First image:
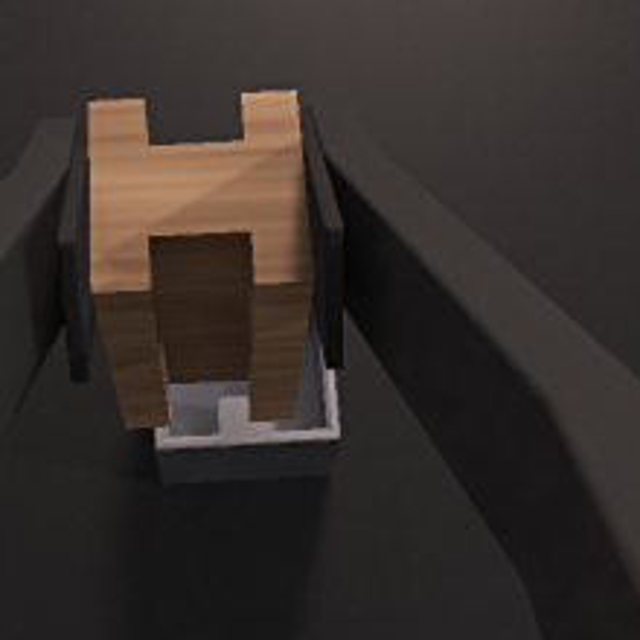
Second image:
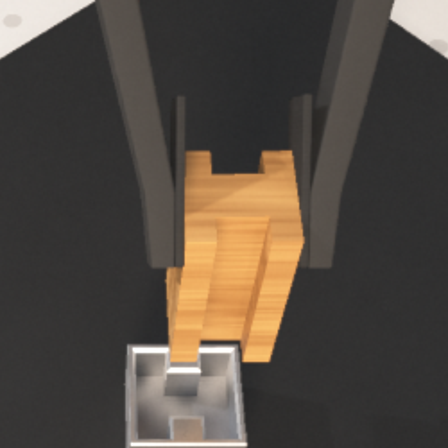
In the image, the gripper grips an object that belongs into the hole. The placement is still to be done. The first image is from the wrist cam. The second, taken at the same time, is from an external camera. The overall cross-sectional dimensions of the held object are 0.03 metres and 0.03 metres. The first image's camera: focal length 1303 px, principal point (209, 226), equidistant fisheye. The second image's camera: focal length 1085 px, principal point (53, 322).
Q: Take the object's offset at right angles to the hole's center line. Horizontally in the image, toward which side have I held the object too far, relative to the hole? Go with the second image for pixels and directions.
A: The right.
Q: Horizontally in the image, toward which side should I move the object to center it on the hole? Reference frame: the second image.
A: The left.
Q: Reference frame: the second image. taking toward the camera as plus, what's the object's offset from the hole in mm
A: -10.4 mm
